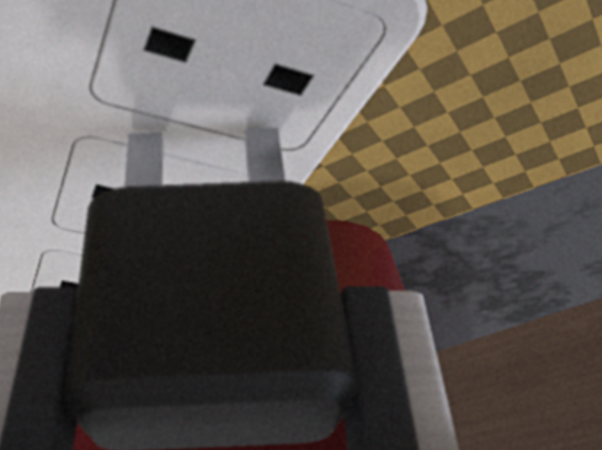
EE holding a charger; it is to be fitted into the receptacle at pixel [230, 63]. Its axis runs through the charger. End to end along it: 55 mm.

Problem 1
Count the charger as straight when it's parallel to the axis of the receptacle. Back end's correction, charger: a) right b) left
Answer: b

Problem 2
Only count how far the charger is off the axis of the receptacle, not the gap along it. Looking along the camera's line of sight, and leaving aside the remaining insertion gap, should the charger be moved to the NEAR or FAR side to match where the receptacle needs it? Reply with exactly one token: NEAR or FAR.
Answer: NEAR

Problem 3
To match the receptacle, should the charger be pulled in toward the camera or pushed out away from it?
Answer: Pulled in

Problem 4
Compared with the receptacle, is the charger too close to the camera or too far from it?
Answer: Too far

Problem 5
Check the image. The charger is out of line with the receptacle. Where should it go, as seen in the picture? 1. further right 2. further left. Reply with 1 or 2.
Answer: 1

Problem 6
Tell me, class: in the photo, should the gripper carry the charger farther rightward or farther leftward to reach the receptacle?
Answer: It should carry it farther rightward.

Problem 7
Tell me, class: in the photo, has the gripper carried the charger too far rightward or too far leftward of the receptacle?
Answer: It has carried it too far leftward.

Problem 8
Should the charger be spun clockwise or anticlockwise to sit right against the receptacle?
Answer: clockwise

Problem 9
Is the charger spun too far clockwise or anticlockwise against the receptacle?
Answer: anticlockwise
